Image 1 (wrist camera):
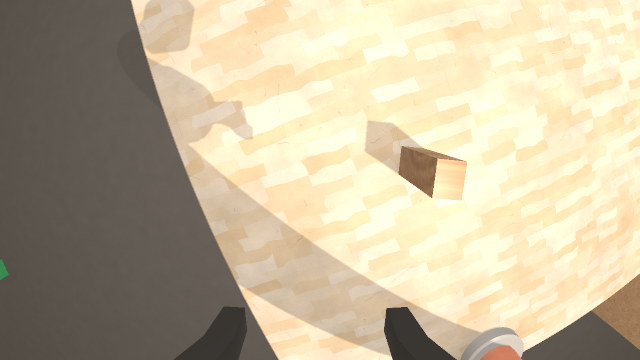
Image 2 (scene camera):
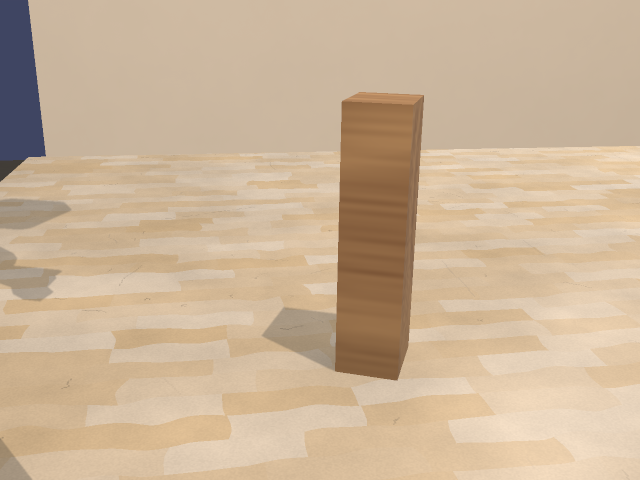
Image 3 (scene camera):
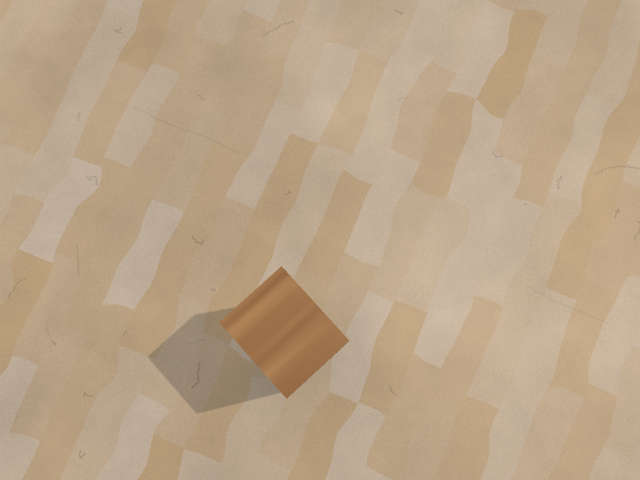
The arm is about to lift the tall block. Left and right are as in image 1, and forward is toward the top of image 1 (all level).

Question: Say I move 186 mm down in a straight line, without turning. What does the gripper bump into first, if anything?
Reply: Nothing
